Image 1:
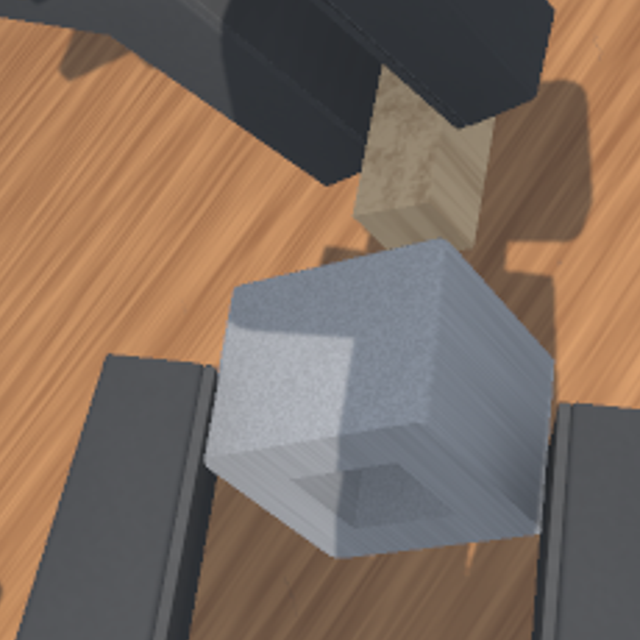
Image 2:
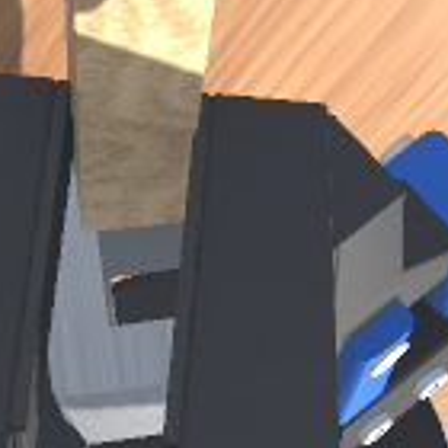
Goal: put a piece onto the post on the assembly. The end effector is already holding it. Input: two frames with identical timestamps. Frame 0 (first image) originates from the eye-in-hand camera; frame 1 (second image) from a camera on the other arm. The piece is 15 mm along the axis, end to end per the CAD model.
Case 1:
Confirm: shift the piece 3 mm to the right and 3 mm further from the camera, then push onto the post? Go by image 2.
No. That move goes the wrong way. Swing the piece's rear end 5° to the left, pivoting on its leading end. Move the piece 3 mm to the left and 3 mm further from the camera. Then push it straight on.

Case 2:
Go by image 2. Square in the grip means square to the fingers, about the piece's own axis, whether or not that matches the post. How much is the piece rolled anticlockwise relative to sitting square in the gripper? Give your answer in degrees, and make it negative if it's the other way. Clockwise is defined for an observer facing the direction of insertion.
31

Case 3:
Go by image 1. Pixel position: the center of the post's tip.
[413, 232]

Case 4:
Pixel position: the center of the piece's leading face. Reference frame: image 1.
[396, 324]

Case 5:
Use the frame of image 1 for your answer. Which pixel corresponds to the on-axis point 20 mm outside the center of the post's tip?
[371, 459]

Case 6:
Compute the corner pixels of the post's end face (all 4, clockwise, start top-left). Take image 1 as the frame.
[352, 216], [429, 202], [473, 248], [398, 260]

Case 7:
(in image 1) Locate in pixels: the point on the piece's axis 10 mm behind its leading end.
[381, 440]

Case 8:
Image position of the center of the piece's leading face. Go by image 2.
[160, 262]

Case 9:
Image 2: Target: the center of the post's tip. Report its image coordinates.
[126, 178]

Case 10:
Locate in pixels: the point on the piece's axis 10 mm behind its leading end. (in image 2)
[167, 303]

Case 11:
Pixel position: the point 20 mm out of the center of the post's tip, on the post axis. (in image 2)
[123, 265]

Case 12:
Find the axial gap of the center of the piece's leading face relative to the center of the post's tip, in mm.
10 mm

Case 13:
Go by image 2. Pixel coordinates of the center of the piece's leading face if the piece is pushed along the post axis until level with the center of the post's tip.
[165, 216]

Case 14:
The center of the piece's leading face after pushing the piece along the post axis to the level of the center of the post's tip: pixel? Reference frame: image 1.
[418, 208]
